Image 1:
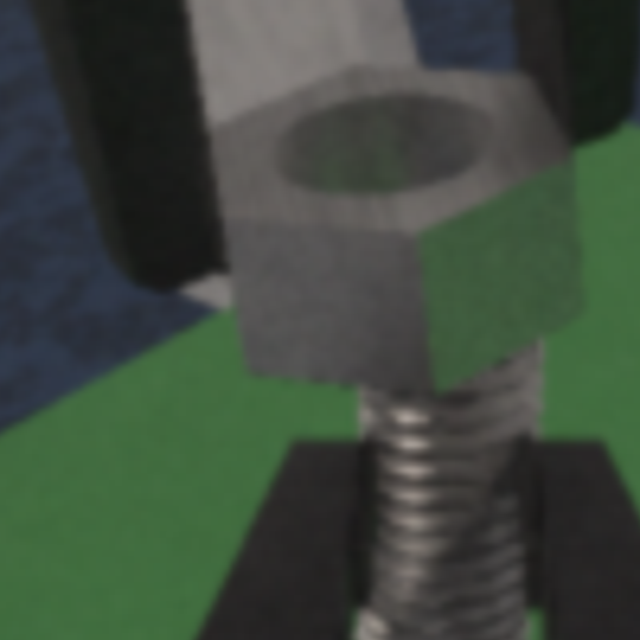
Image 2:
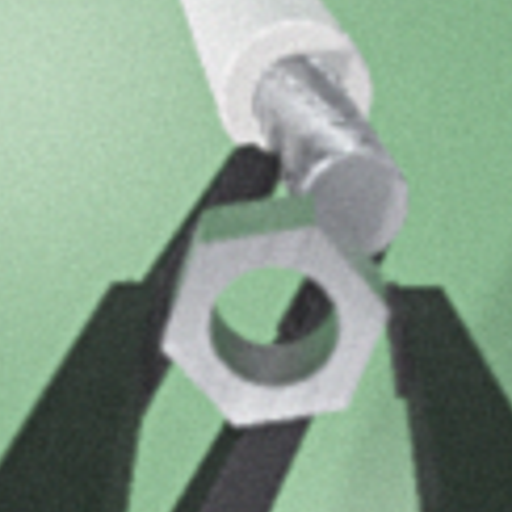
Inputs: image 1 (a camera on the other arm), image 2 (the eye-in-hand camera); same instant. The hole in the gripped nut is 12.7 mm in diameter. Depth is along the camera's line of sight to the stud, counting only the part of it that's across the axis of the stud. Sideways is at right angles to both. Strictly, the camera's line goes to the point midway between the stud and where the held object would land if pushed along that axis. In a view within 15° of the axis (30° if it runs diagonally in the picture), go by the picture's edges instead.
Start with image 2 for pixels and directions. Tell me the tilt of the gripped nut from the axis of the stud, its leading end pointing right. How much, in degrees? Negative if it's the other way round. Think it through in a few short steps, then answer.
Leading end at (275, 288)
10 mm back along its center line: (274, 327)
If it were straight, that would be at (288, 327)
The difference has a component of 12.9 px left
At about 10.43 px/mm, that's 12.9 / 10.43 = 1.2 mm
Its rear end leans asin(1.2 / 10) = 7° that way, so its leading end points right
Answer: 7

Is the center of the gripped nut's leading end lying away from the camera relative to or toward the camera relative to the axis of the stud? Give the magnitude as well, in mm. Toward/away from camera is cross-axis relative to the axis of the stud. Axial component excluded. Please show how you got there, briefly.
Image 2: leading end at (275, 288), stud at (354, 206)
Image 1: leading end at (401, 300), stud at (454, 245)
Let g be the gap along the axis, d the offset away from image 2's camera, and s the offset to the right in image 2
s ≈ -10.7 mm
In image 2 it looks 3.5 mm out along the axis: 0.37 g + 0.92 d + 0.08 s = 3.5
In image 1 it looks -3.3 mm out along the axis: 0.91 g - 0.25 d + 0.34 s = -3.3
Solving: g = 1.5 mm, d = 4.1 mm
Answer: away, 4.1 mm

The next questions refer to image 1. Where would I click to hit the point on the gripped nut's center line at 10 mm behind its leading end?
(383, 145)

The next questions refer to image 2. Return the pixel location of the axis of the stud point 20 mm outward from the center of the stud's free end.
(393, 280)

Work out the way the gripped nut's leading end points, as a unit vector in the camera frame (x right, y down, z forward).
[-0.02, -0.40, 0.92]

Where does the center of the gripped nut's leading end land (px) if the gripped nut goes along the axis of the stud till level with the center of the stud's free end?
(273, 282)

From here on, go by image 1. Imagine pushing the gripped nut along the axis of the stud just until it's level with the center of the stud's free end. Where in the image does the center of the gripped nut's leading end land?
(401, 324)
